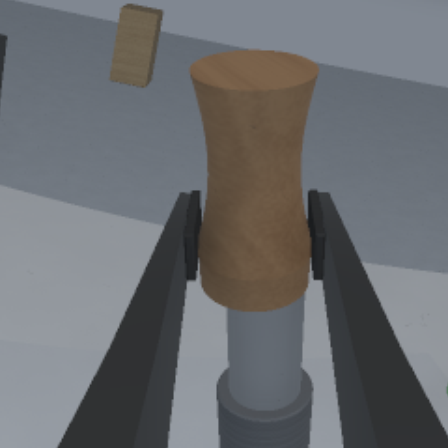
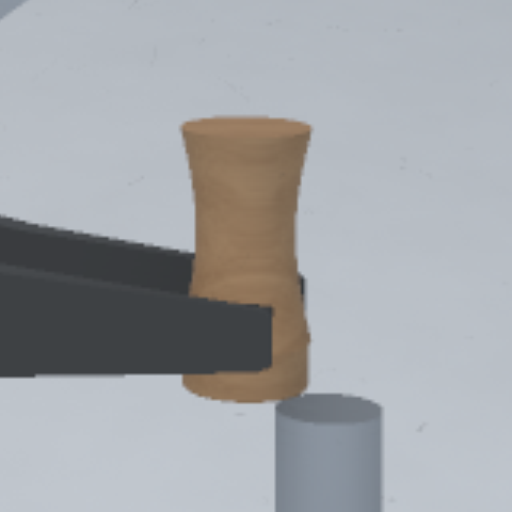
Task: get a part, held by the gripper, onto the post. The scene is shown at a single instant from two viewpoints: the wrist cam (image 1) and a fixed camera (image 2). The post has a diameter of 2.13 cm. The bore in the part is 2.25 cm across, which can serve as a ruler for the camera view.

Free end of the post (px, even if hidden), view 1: (265, 246)
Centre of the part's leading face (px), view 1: (254, 279)
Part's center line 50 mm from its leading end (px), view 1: (254, 80)
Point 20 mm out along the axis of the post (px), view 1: (266, 179)
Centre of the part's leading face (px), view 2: (245, 385)
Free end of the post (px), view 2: (329, 408)
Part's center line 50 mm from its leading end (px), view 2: (246, 139)
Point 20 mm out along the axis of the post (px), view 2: (329, 309)
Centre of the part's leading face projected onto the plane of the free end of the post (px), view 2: (245, 396)
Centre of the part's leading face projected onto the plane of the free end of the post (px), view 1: (254, 287)

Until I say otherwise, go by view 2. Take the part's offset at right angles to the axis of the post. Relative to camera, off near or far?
Far

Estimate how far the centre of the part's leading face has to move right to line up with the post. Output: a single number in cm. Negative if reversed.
1.68

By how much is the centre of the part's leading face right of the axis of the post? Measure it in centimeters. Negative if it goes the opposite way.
-1.68
